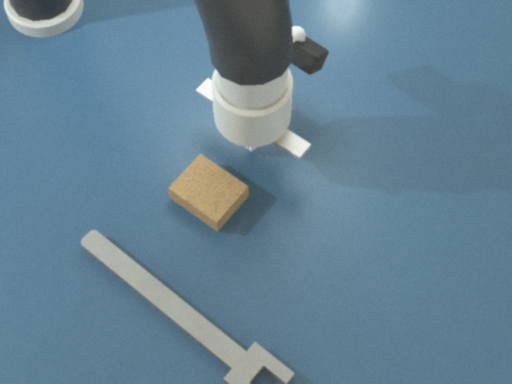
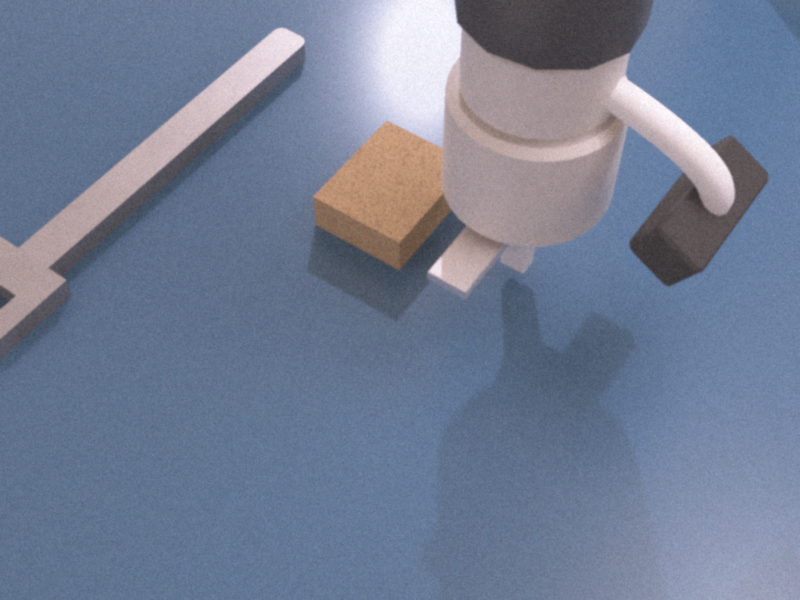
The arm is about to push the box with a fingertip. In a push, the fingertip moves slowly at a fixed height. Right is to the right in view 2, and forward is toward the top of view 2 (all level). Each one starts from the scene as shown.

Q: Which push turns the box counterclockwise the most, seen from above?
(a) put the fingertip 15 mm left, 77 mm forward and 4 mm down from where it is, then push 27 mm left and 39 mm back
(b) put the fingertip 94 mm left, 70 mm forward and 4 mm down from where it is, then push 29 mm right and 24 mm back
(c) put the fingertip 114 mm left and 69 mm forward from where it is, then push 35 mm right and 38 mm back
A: (c)

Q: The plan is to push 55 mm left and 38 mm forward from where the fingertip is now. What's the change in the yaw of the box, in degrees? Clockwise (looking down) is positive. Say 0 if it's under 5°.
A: 0

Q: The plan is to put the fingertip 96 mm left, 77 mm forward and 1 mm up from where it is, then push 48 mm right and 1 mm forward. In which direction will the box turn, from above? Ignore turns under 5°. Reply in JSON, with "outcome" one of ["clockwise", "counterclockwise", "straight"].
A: {"outcome": "clockwise"}

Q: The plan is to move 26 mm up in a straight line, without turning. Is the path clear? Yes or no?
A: Yes

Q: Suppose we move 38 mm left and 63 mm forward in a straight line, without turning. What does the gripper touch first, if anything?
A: The box

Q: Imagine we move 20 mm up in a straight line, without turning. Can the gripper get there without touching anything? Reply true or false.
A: true

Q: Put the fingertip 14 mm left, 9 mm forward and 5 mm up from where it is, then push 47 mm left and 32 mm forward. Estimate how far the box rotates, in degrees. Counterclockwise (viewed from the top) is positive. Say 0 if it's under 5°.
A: 0

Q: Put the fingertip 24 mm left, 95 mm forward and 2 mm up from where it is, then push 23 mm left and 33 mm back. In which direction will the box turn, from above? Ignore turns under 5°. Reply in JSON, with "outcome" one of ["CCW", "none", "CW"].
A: {"outcome": "none"}

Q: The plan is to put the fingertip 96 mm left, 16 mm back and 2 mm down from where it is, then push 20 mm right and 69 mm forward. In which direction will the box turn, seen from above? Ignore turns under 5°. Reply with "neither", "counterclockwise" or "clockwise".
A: clockwise

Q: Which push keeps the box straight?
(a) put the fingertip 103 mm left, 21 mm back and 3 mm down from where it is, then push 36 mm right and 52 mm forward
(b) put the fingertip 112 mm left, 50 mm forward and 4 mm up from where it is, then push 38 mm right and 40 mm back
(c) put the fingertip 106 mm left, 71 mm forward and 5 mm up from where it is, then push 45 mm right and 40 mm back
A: (a)
